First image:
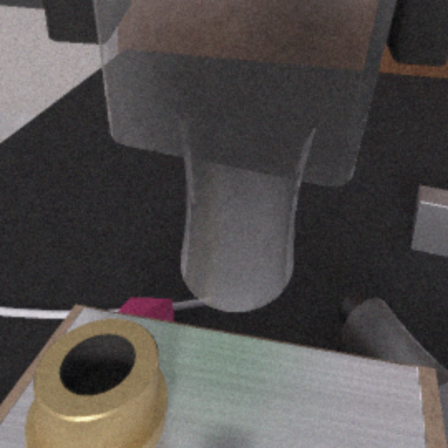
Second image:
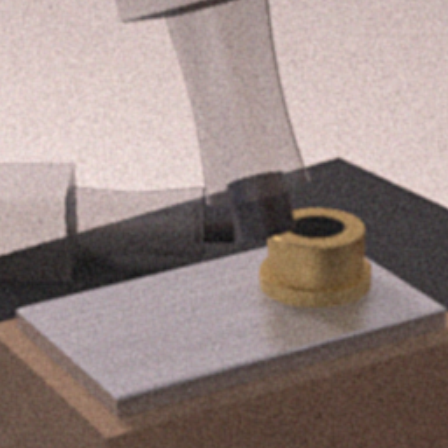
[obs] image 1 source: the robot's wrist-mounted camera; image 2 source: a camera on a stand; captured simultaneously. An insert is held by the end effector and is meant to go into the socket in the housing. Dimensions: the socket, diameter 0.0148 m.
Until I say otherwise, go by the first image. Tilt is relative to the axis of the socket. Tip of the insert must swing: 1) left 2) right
1

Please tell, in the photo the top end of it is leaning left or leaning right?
left

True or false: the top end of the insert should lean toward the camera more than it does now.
False

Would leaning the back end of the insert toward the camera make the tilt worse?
Yes
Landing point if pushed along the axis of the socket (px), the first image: (233, 319)
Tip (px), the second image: (267, 233)
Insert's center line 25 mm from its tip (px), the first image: (241, 213)
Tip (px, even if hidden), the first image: (236, 283)
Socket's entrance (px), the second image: (316, 226)
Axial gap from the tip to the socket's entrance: 10.2 mm

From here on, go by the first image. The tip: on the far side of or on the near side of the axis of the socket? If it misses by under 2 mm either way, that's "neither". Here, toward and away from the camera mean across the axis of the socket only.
Far side

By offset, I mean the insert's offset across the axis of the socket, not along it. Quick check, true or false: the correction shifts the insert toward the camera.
True
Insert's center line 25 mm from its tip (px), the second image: (244, 130)
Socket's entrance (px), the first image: (98, 362)
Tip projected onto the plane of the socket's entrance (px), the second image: (267, 273)

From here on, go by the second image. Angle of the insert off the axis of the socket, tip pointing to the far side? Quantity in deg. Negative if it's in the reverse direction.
-13.4

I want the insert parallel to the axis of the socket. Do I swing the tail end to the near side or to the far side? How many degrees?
13.4° to the near side
